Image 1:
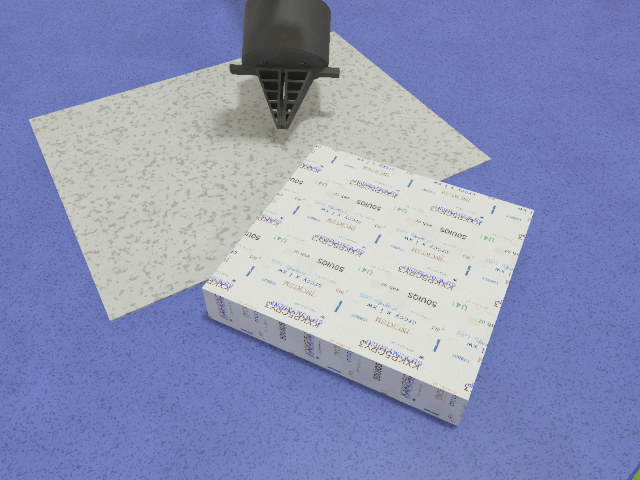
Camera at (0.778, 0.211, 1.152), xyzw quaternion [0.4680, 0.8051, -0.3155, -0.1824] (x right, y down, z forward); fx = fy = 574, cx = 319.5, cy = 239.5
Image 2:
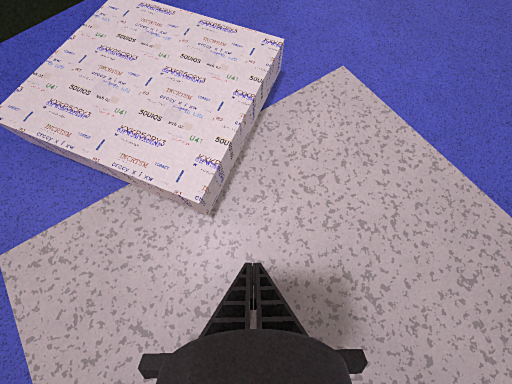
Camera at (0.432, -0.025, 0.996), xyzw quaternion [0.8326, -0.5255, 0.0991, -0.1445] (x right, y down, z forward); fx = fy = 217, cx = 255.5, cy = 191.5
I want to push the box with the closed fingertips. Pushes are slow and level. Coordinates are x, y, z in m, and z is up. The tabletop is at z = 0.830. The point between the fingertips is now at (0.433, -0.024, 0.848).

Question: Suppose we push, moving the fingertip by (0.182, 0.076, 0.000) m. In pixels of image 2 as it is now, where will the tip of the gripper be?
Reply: (263, 50)

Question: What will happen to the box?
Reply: It slides, and turns counterclockwise by about 10° (seen from above).

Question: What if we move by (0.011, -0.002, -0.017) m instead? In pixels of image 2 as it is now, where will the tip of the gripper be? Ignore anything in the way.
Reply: (261, 255)

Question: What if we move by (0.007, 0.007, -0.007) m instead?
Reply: (248, 253)

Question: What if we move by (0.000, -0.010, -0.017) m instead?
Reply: (266, 275)

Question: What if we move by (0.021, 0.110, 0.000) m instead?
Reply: (131, 174)

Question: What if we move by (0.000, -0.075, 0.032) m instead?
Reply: (400, 341)

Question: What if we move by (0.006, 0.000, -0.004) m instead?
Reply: (257, 259)
